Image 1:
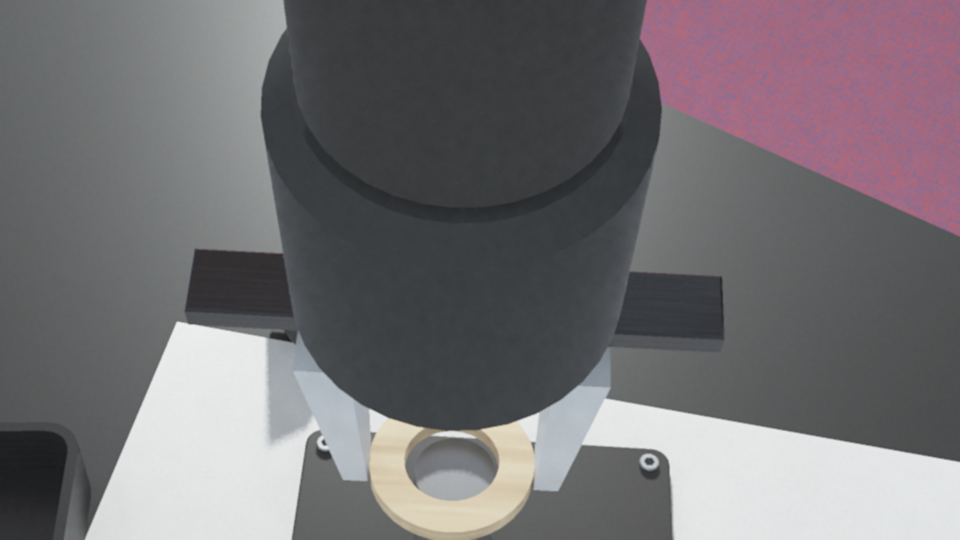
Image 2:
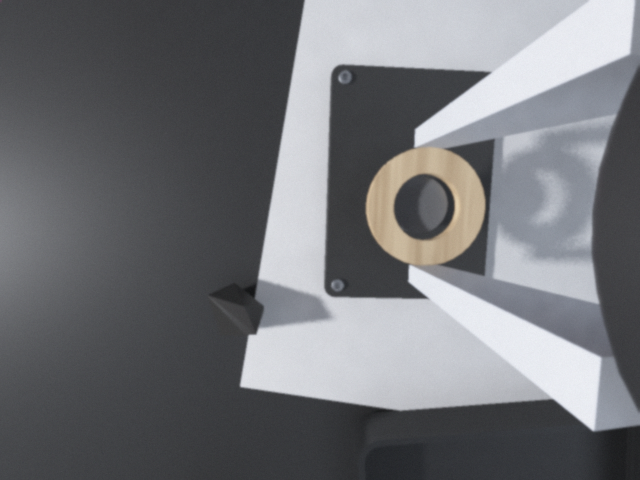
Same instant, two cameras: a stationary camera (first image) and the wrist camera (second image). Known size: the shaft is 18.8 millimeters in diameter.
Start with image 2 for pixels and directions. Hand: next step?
It's lined up and straight, so guide it straight on.
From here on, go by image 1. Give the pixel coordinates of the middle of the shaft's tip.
[454, 471]
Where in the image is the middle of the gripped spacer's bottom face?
[451, 470]
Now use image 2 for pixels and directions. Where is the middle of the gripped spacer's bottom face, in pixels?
[422, 207]
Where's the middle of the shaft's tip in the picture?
[419, 204]
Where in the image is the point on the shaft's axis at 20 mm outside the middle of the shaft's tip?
[441, 204]
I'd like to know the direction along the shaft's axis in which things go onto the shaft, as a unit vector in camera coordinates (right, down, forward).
[-0.05, -0.09, 0.99]
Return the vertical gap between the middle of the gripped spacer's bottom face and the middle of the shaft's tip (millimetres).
1
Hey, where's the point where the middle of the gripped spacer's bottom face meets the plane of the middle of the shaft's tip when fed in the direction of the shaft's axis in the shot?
[421, 207]
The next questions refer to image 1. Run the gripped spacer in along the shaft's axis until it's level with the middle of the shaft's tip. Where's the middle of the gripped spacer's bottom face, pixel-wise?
[451, 474]
